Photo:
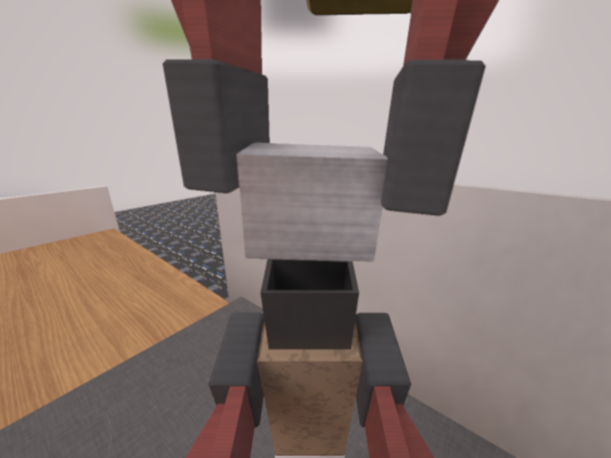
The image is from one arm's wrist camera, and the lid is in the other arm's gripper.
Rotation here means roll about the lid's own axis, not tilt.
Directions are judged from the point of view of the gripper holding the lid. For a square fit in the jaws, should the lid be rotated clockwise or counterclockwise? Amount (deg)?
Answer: Clockwise, 13 degrees
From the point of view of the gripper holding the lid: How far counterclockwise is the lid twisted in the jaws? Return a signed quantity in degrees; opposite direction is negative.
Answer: 13
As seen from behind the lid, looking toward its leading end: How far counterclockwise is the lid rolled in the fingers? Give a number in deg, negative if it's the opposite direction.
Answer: 13
